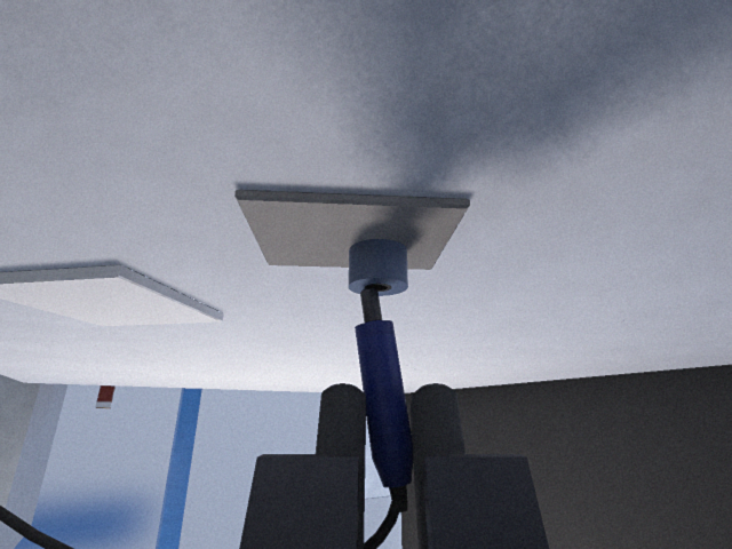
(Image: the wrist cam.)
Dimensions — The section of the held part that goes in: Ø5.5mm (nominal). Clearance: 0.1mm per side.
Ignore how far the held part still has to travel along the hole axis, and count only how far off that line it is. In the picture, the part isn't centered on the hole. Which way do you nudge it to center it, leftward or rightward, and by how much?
Rightward, 3 mm
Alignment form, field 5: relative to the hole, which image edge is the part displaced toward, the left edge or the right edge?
Left edge
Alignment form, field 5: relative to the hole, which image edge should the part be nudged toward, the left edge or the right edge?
Right edge
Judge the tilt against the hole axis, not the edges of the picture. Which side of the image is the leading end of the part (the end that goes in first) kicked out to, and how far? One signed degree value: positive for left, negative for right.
8°
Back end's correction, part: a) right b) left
b
